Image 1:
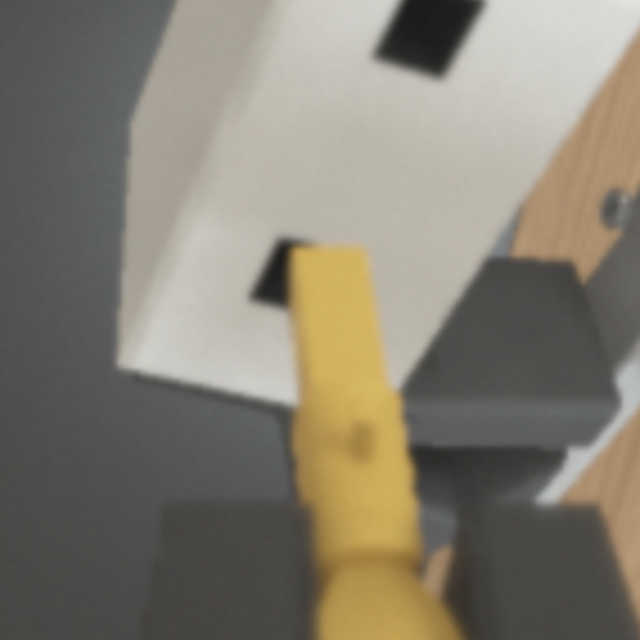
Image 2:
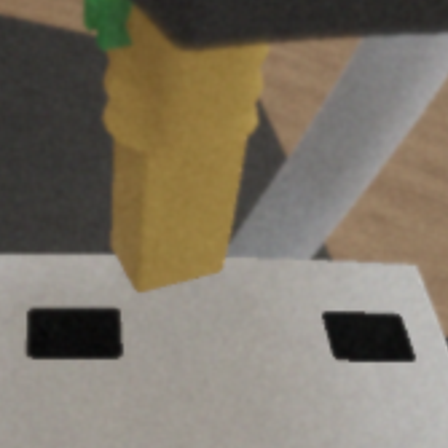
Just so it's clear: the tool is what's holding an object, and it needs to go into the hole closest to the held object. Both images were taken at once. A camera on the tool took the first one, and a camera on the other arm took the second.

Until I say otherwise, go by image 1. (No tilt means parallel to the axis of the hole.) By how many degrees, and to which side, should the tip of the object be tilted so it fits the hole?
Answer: 2° to the right

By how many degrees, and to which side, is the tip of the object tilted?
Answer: 2° to the left

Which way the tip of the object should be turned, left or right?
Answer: It should be turned to the right.

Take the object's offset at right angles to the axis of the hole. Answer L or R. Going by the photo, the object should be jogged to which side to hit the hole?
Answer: L

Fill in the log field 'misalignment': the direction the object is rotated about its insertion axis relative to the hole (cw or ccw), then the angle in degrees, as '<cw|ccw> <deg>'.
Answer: ccw 19

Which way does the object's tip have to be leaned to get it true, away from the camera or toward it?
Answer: Away

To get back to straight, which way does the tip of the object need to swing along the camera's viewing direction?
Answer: Away from the camera

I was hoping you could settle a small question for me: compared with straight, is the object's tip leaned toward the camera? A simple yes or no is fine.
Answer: Yes

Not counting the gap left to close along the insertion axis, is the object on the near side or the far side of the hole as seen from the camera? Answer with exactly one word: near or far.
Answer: near

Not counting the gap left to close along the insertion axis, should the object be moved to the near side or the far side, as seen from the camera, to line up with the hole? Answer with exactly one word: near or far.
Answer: far

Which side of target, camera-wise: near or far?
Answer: Near.
